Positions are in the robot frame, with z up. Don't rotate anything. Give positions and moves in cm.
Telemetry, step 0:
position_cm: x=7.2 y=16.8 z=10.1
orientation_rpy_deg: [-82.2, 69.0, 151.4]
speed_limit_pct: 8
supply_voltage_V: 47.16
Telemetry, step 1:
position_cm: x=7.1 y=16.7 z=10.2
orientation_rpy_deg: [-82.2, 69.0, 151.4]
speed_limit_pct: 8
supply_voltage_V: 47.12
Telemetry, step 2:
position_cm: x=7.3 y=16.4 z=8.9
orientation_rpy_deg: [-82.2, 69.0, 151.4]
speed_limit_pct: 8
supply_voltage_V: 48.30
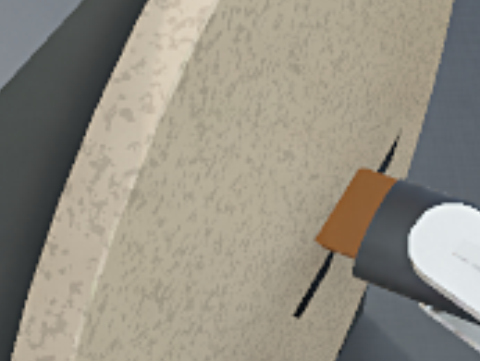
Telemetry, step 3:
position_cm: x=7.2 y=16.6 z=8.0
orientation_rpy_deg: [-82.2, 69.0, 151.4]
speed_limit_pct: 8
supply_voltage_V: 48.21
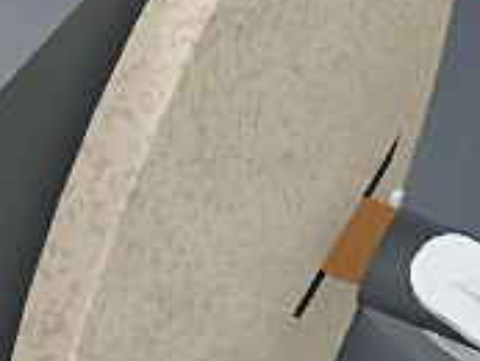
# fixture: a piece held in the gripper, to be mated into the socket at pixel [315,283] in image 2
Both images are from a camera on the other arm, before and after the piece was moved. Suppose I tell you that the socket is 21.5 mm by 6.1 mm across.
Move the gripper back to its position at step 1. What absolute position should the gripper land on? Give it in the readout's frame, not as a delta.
x=7.1 y=16.7 z=10.2
